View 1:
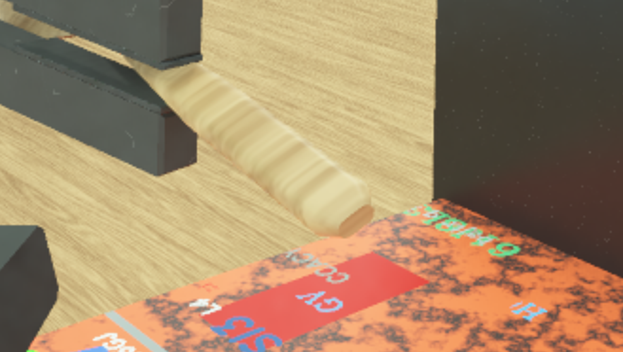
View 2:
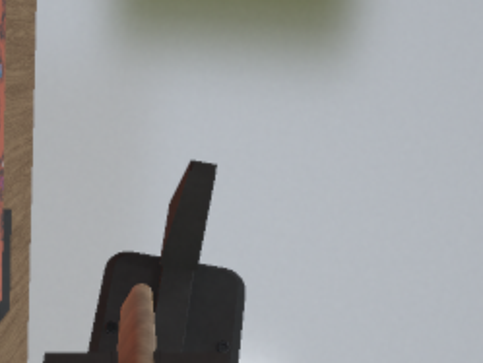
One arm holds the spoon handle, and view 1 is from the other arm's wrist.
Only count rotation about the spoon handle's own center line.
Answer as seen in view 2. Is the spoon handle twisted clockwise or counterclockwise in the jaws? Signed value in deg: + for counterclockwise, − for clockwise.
-31

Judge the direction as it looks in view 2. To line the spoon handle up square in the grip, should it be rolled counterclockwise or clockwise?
Counterclockwise
